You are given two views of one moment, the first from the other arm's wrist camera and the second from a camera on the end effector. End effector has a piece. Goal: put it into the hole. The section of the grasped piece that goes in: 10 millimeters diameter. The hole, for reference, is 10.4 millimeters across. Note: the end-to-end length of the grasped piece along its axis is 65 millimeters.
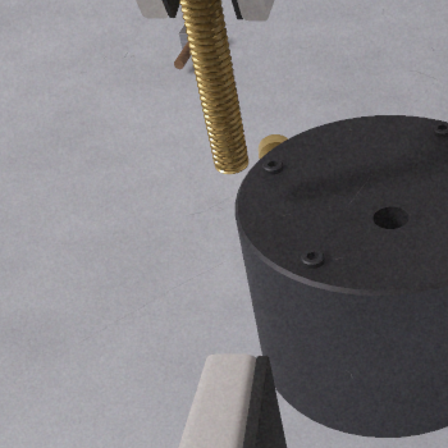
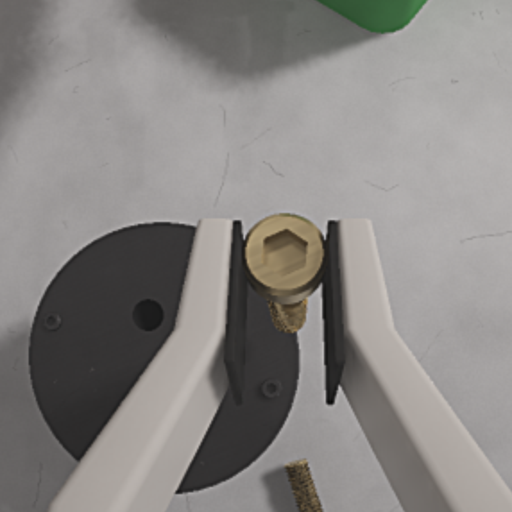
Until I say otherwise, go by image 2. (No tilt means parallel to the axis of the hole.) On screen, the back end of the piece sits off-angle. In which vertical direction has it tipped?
Up
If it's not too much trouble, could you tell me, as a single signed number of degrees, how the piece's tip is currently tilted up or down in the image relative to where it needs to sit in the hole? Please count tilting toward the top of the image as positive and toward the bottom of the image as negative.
-4°
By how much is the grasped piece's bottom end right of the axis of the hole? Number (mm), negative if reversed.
+45
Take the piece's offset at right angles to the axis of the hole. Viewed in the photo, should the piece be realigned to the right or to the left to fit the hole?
Left
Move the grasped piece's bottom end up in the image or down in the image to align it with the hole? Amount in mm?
1 mm up
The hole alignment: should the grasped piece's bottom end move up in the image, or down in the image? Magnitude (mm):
1 mm up
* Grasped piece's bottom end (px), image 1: (232, 164)
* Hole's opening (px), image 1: (391, 217)
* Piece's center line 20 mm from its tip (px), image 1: (220, 104)
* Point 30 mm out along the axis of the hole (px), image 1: (387, 128)
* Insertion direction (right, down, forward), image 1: [0.02, 0.76, 0.65]
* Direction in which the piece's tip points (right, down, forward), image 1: [0.01, 0.72, 0.69]
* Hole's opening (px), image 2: (148, 315)
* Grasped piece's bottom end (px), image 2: (289, 316)
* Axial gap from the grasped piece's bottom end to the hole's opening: 16 mm
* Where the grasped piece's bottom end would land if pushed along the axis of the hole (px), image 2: (288, 322)
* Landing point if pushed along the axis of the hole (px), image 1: (240, 208)
